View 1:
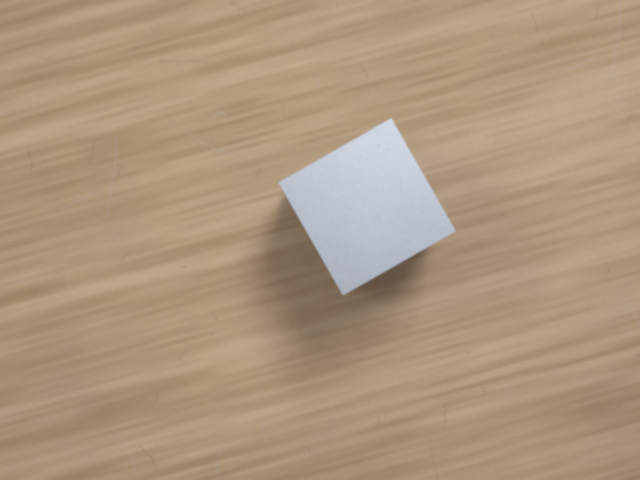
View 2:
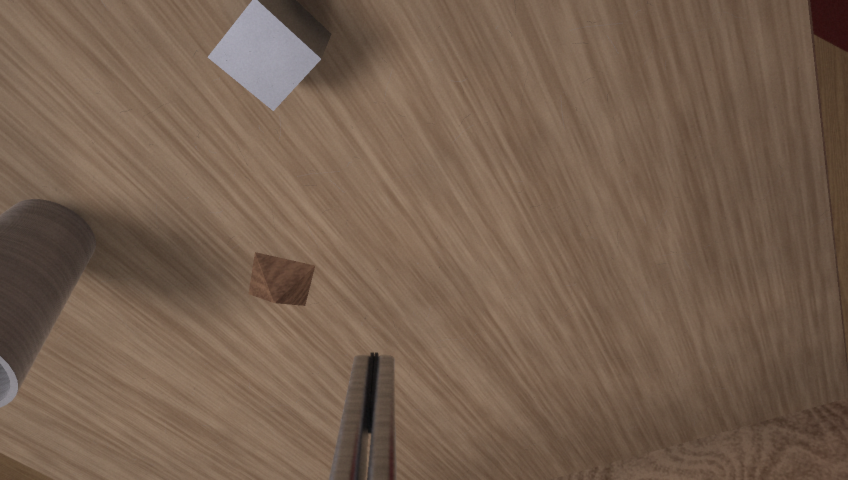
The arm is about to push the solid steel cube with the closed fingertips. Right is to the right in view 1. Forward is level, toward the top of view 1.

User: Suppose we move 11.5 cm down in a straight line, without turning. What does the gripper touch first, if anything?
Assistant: Nothing
